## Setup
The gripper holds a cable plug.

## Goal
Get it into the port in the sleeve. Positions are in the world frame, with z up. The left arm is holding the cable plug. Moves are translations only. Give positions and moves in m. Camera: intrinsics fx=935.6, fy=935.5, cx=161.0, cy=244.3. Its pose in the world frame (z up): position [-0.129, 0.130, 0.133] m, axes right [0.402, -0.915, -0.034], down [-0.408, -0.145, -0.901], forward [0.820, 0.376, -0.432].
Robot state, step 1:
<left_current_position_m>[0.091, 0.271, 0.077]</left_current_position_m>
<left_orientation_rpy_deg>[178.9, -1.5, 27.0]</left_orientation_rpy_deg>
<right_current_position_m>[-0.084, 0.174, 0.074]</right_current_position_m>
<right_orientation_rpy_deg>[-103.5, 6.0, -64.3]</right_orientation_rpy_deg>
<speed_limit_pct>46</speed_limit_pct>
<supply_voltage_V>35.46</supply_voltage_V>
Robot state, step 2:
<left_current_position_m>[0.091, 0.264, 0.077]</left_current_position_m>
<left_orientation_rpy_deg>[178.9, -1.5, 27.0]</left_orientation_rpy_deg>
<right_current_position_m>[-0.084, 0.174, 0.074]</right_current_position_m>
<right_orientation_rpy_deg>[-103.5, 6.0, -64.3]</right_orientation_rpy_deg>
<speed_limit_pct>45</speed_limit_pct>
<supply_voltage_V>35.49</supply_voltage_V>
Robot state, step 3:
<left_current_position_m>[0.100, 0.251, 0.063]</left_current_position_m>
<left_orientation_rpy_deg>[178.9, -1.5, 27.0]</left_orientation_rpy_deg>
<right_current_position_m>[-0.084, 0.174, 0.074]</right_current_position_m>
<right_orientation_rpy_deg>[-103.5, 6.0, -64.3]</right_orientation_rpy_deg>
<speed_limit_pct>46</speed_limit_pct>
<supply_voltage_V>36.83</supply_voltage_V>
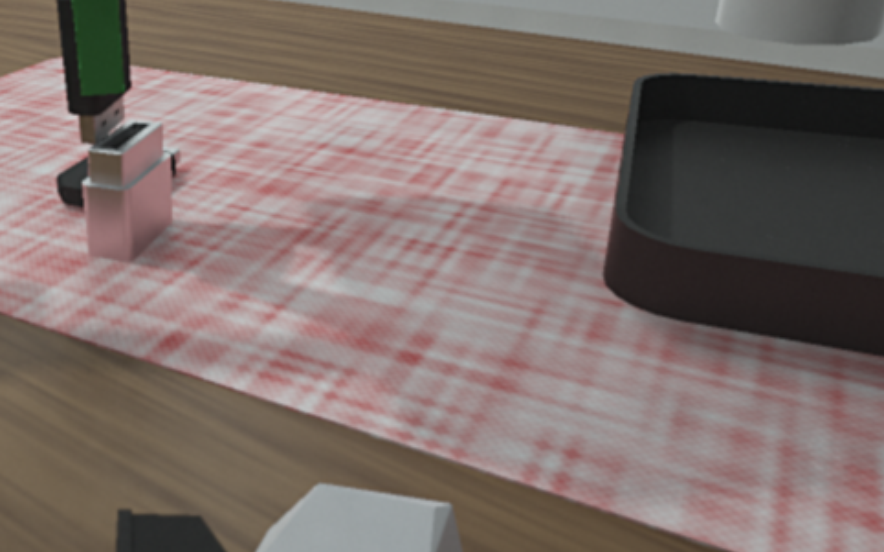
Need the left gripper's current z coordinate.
0.063

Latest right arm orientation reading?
[-103.5, 6.0, -64.3]
